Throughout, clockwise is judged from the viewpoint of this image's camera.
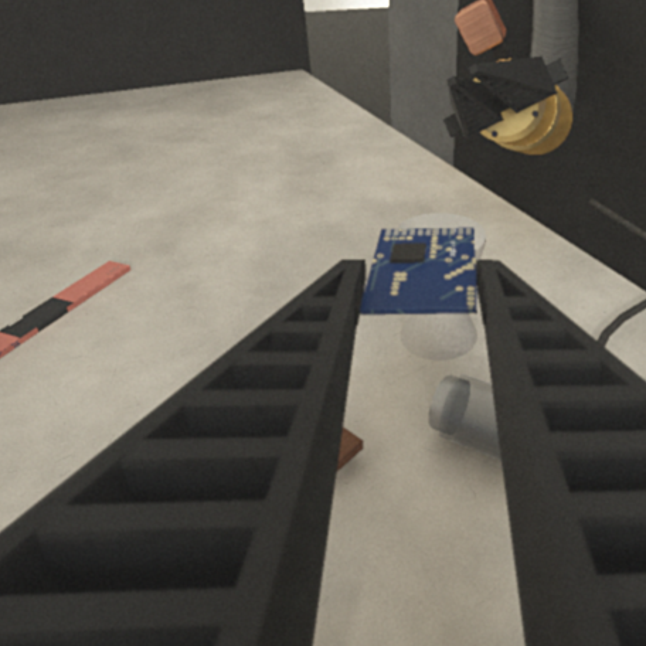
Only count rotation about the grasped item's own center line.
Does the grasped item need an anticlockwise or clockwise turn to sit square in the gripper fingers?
clockwise
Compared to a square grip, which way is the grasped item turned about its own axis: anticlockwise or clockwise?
anticlockwise
